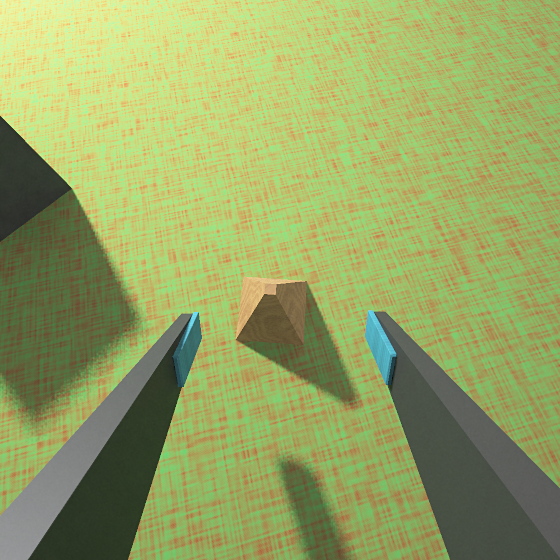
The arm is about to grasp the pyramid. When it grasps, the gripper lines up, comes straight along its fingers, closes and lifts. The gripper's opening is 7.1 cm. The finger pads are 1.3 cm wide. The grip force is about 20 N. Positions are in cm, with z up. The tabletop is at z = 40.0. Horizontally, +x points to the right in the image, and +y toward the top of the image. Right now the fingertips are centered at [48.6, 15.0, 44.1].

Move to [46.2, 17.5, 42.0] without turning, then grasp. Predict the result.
It's held firmly, and lifts cleanly.

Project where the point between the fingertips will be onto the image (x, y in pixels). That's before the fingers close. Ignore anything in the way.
[235, 286]

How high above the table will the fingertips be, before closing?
2.0 cm
